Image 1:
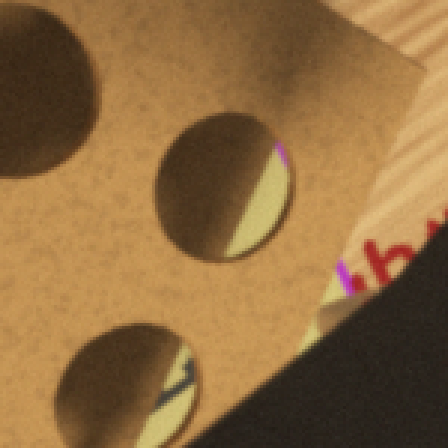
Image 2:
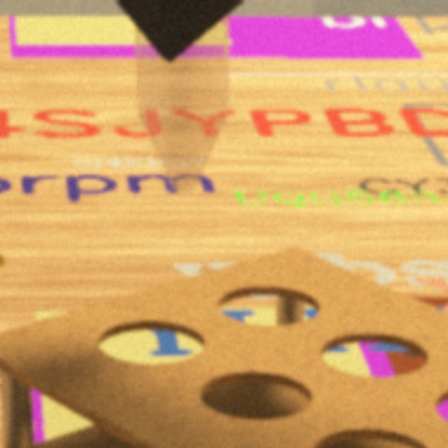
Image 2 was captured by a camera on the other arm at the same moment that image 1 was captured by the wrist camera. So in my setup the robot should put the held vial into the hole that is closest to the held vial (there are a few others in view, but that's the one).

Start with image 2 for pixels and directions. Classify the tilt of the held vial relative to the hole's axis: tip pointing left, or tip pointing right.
Right

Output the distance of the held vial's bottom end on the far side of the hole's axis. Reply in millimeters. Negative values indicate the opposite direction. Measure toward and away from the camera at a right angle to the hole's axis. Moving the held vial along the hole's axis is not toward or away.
5.8

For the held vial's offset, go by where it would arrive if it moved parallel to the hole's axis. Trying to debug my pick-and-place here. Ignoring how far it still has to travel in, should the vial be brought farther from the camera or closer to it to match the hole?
Closer

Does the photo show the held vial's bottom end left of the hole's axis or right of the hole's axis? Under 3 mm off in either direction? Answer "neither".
Right

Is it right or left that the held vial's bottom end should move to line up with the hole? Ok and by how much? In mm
Left, 4.8 mm

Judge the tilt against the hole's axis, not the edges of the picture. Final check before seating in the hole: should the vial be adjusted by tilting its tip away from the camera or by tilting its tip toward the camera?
It should be adjusted by tilting its tip 4° toward the camera.

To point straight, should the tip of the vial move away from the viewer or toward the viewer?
toward

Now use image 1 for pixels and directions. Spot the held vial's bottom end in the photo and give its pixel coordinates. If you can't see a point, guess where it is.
(329, 318)

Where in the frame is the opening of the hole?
(227, 189)

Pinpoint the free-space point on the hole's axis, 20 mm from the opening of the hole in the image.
(334, 238)

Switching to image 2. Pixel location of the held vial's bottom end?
(184, 188)

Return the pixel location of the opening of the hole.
(151, 341)

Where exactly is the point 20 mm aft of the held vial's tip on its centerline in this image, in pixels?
(182, 58)

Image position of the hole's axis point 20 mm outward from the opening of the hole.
(152, 217)

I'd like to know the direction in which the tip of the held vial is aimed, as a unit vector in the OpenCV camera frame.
[-0.01, 0.81, 0.59]

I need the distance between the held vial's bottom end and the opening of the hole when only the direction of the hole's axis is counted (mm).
22.7 mm

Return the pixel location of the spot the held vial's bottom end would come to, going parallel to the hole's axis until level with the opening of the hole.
(182, 327)

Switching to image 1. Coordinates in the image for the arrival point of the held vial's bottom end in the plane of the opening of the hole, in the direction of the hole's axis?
(209, 255)

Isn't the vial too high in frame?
No

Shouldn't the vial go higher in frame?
Yes

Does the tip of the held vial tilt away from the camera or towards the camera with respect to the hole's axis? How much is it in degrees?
Away, 2°
